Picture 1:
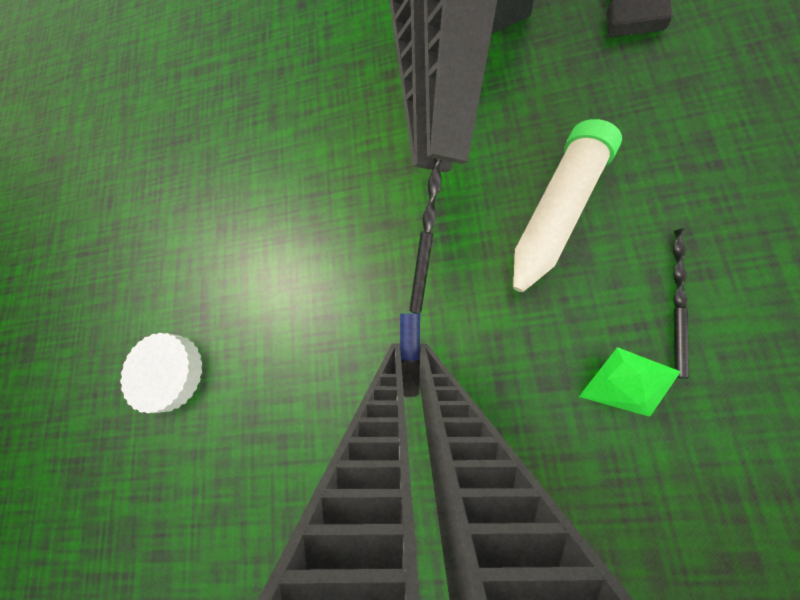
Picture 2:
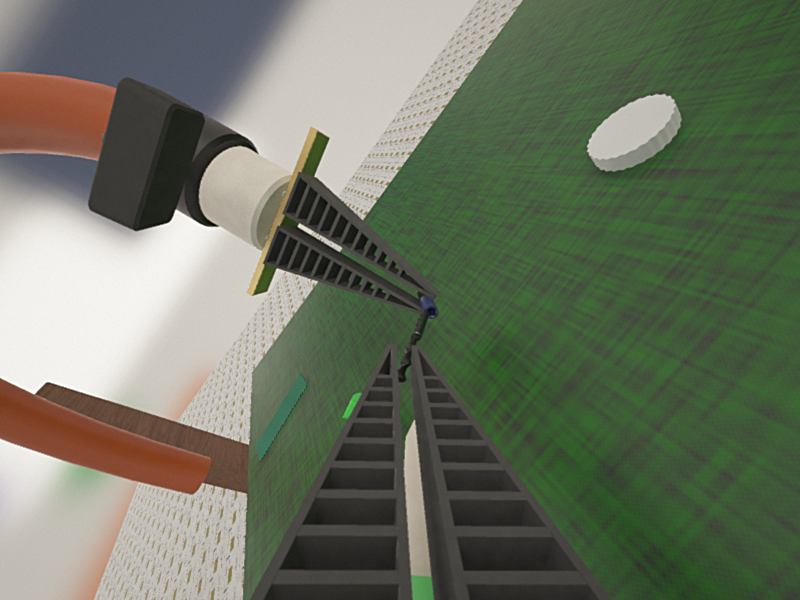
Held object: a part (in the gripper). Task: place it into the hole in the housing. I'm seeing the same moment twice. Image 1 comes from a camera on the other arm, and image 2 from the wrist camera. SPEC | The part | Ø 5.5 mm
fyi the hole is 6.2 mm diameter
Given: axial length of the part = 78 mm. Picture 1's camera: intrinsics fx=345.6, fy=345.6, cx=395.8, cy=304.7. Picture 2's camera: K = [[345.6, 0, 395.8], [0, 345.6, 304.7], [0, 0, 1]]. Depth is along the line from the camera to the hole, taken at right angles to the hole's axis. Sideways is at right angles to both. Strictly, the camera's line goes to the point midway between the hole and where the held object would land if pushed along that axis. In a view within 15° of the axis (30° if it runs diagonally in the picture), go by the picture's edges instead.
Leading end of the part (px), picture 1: [415, 312]
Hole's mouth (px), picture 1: [410, 313]
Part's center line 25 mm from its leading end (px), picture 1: [423, 256]
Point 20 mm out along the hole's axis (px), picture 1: [410, 269]
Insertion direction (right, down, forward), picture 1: [-0.01, 1.00, 0.01]
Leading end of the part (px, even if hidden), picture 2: [425, 313]
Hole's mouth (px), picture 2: [431, 312]
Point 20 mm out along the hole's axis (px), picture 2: [436, 325]
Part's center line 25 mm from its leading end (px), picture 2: [419, 329]
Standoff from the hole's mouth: 0.8 mm
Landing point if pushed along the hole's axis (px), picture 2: [425, 312]
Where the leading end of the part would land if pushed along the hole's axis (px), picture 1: [415, 313]
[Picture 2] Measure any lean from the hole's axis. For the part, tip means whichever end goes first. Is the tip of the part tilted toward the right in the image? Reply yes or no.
yes
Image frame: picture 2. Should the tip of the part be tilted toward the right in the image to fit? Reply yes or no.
no
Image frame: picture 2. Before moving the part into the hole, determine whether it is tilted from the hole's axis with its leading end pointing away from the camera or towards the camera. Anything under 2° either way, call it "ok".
Away
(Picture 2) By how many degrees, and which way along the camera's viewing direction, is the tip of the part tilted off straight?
7° away from the camera
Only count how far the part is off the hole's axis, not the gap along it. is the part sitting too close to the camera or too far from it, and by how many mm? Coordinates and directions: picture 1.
too close to the camera, 3.2 mm
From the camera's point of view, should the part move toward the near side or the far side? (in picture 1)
Toward the far side.
